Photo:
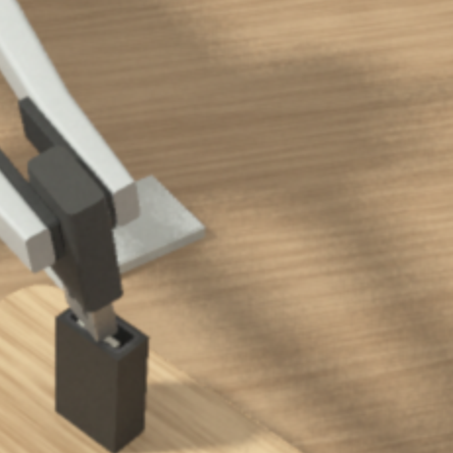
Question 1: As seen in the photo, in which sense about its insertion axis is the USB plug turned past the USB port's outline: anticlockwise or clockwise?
clockwise
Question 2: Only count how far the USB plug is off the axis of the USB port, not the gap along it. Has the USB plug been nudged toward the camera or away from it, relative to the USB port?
Away from it
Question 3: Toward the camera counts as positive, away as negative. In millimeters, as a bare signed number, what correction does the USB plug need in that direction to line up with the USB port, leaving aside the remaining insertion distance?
1.7
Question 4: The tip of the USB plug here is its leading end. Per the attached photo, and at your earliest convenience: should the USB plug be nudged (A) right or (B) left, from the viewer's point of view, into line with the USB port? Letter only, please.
A
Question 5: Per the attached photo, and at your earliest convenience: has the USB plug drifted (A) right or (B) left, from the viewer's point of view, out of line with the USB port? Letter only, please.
B
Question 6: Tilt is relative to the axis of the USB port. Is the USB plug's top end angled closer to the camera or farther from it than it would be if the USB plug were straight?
It's angled closer to the camera.
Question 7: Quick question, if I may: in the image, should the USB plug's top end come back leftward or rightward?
It should come back 7° rightward.
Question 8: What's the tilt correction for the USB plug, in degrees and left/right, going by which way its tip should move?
7° left
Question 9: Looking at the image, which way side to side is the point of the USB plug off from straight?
Right
